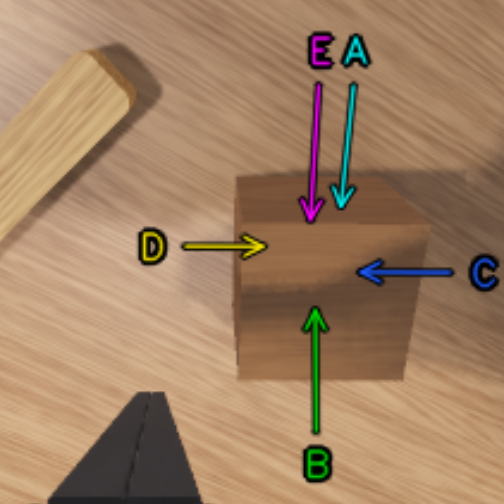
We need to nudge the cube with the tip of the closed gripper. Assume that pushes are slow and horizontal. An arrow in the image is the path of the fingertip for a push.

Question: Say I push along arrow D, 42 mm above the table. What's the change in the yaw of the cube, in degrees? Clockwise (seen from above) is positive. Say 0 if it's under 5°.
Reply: 8
